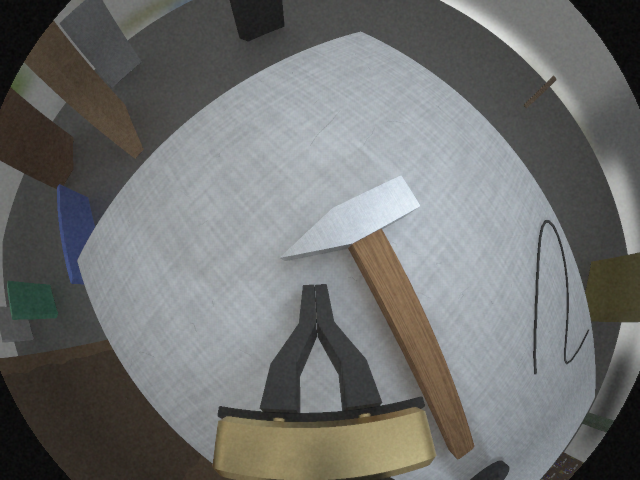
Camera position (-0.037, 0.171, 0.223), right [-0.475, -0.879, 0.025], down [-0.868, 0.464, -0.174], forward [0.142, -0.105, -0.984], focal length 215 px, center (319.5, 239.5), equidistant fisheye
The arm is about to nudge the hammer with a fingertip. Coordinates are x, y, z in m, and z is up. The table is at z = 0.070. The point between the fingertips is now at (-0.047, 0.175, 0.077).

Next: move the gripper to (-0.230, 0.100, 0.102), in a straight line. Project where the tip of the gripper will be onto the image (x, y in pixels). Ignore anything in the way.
(491, 416)

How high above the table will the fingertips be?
0.032 m

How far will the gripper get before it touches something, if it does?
About 0.070 m
